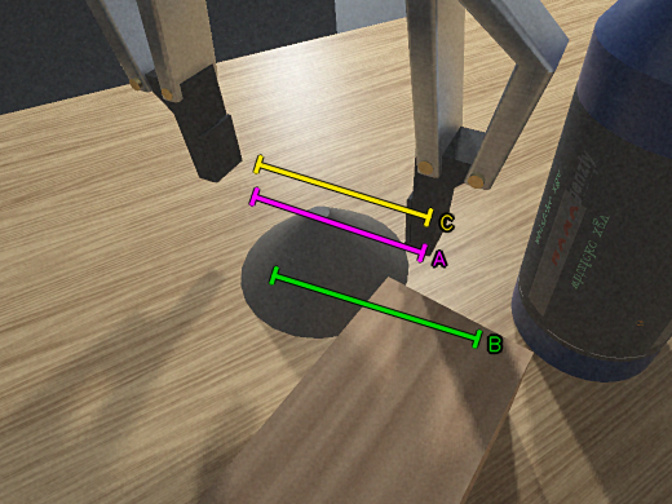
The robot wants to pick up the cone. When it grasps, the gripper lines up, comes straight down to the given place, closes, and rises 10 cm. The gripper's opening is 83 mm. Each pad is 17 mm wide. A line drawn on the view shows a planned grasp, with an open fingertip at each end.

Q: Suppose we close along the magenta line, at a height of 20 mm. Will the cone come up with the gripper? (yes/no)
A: no
